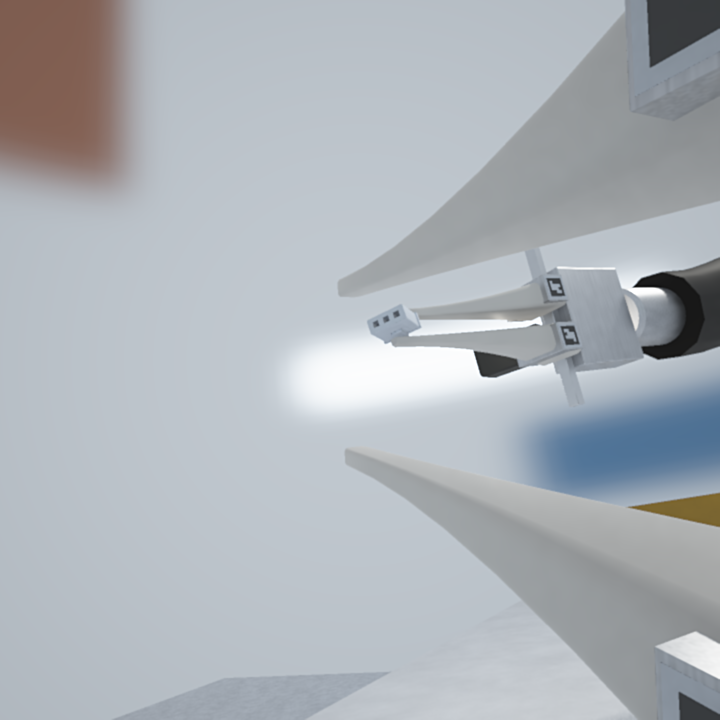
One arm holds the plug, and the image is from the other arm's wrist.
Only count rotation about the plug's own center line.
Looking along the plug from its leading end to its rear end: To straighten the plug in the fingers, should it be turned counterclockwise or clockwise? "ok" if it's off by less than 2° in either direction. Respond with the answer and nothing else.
Clockwise
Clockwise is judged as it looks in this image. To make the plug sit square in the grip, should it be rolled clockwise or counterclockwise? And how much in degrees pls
8° clockwise
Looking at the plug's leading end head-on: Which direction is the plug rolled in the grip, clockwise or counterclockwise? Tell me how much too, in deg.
8° counterclockwise
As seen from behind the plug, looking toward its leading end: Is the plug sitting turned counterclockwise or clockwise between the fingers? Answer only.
Clockwise
